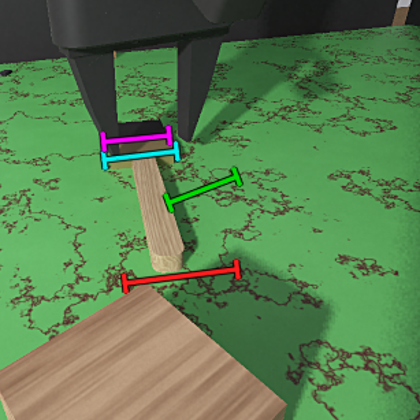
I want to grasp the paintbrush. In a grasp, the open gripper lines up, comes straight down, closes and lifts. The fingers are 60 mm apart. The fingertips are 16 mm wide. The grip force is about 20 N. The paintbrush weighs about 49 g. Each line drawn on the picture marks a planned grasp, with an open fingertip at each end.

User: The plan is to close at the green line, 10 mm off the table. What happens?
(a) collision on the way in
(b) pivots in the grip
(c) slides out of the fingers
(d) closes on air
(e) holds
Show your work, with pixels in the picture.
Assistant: Open fingertips: [168, 202] and [236, 176]
Way in: a finger hits the paintbrush at [168, 200].
Answer: a
